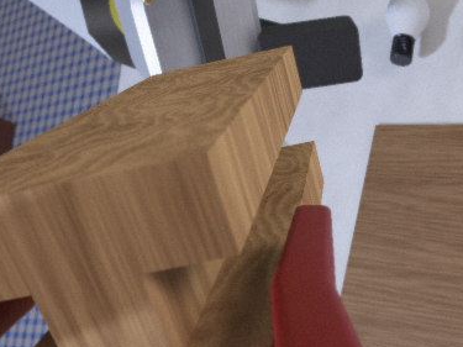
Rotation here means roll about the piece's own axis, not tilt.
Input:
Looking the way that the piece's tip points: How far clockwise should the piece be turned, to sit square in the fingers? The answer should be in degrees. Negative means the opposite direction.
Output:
11
